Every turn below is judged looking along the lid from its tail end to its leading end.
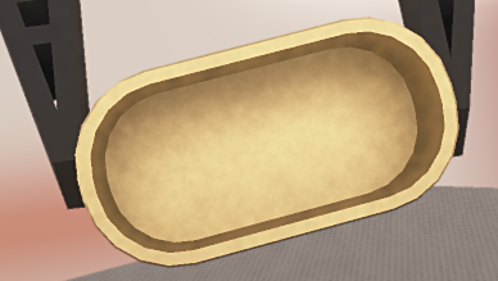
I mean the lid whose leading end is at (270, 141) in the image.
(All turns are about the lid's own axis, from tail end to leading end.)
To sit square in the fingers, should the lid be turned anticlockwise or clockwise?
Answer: Anticlockwise
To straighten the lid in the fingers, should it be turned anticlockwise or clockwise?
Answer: Anticlockwise
